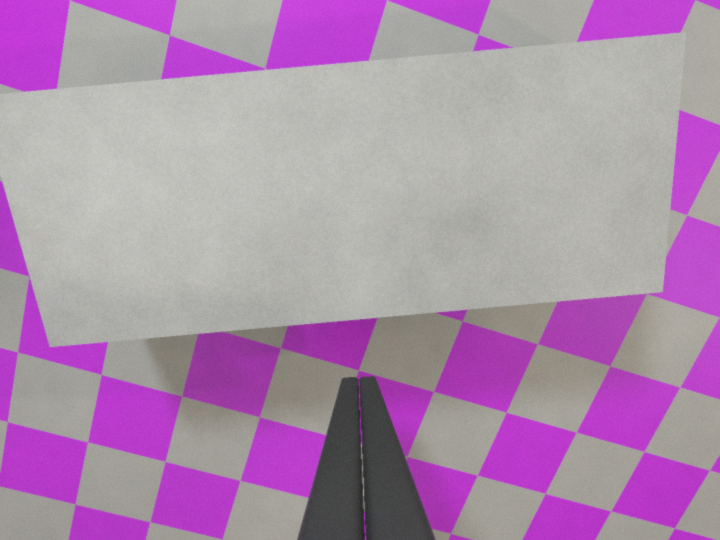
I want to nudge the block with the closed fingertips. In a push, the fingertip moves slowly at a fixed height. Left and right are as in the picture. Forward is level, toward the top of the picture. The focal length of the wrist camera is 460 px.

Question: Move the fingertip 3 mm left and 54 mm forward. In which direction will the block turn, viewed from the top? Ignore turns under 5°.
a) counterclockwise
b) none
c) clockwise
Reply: b

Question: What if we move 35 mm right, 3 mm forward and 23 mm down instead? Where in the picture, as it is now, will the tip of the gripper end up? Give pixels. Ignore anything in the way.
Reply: (459, 348)

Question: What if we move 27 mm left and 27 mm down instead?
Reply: (281, 355)

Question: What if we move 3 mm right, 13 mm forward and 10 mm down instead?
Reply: (368, 338)
